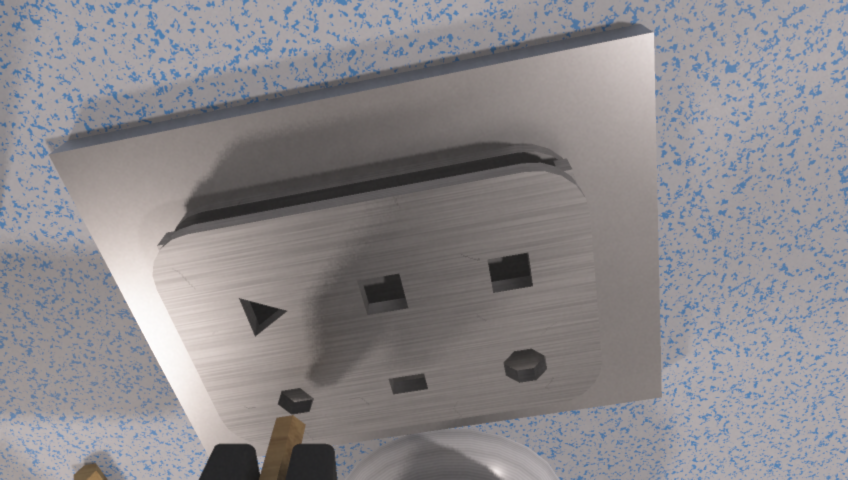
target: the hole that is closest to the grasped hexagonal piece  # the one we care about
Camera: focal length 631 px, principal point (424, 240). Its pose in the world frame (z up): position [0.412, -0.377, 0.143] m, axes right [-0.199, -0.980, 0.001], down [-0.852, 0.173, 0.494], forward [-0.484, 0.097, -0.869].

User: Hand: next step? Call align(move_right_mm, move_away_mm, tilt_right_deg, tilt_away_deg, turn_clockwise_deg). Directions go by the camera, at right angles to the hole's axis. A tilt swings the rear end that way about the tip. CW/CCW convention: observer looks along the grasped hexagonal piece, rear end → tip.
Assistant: align(0.0, 0.1, 0, 1, 0)
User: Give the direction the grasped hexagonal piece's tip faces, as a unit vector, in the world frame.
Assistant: [-0.01, 0.00, -1.00]
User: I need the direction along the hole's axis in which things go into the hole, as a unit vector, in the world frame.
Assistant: [0.00, 0.00, -1.00]
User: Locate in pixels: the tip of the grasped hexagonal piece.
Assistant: (289, 426)
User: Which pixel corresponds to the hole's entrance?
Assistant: (295, 401)
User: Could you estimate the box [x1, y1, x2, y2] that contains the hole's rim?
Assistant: [277, 388, 313, 414]
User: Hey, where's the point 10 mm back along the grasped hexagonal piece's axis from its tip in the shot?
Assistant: (281, 459)
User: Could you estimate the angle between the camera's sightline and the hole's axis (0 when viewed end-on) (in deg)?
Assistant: 45 deg
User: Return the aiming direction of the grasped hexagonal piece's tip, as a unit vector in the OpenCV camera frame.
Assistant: [0.00, -0.48, 0.88]
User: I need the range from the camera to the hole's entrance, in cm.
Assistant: 16.8 cm
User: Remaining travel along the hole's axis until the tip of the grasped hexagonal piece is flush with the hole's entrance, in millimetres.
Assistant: 9 mm
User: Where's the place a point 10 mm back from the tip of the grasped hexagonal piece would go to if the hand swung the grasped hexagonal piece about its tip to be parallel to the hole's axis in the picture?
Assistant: (281, 459)
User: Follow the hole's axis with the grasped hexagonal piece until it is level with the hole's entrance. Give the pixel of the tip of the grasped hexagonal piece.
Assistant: (295, 401)
